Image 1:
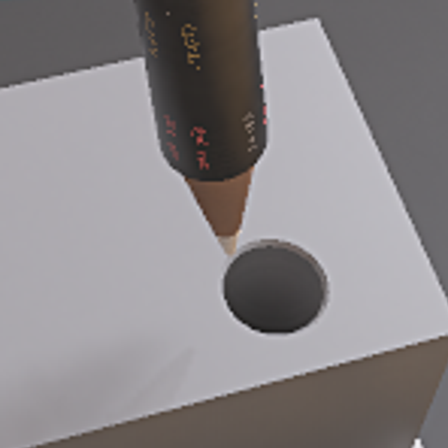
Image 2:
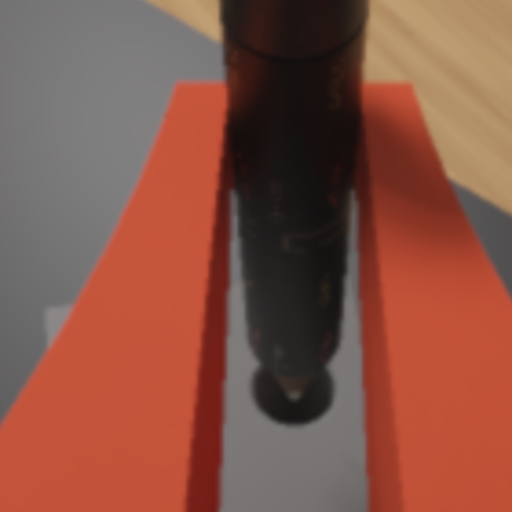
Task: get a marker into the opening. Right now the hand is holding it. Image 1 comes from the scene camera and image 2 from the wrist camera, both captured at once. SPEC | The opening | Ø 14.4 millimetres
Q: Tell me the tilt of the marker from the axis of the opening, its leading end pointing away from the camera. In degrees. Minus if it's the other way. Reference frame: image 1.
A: 4

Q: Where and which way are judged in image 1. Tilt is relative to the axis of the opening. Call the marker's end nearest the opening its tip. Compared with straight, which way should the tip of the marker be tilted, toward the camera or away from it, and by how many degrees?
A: Toward the camera, 4°

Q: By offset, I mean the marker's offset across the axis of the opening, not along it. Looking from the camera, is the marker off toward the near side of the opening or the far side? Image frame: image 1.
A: Near side

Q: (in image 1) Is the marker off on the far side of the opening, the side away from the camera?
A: No

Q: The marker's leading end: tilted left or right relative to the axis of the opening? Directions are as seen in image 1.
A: Right
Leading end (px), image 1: [229, 251]
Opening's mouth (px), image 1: [273, 287]
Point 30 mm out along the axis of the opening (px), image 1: [305, 172]
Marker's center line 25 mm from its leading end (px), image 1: [216, 153]
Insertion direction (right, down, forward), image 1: [-0.12, 0.60, 0.79]
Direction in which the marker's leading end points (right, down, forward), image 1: [0.07, 0.59, 0.81]
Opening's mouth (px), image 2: [294, 387]
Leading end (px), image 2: [294, 395]
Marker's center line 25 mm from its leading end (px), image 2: [294, 342]
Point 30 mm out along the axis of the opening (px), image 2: [298, 293]
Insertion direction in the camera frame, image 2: [-0.02, 0.64, 0.77]
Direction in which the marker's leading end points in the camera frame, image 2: [0.00, 0.48, 0.88]
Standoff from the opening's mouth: 10.8 mm
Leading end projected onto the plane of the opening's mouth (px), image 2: [293, 426]
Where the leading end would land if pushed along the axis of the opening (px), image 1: [220, 291]

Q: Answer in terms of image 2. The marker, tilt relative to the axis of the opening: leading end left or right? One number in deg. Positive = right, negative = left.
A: 1
